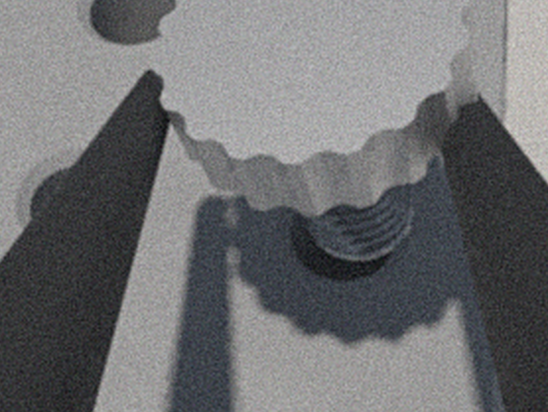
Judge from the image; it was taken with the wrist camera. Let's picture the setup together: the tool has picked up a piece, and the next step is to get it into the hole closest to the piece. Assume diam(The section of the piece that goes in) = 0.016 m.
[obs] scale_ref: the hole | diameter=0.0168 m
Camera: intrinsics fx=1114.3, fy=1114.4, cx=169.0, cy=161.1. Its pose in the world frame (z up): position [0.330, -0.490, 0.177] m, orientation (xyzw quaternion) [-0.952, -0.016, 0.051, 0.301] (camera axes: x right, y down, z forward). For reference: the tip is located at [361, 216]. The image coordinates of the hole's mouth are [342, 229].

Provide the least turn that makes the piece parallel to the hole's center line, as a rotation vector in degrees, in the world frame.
[0, 12, 0]
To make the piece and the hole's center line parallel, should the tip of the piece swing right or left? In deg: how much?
left, 12°
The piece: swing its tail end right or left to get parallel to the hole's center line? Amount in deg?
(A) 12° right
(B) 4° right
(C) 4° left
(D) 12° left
A
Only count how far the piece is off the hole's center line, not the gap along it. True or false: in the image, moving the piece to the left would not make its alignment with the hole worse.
True
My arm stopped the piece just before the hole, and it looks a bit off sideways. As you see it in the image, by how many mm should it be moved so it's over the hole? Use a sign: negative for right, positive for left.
+2.7 mm
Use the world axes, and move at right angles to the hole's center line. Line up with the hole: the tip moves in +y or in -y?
+y
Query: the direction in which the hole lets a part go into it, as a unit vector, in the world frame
[0.00, 0.00, -1.00]
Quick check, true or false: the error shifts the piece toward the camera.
True
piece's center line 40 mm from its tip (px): [309, 42]
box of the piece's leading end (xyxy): [312, 176, 410, 258]
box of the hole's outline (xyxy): [289, 185, 395, 275]
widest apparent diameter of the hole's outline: 106 px
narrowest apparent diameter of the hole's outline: 89 px
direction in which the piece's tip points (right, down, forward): [0.29, 0.56, 0.77]
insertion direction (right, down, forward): [0.09, 0.58, 0.81]
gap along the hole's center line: 11.7 mm
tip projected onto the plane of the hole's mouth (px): [357, 256]
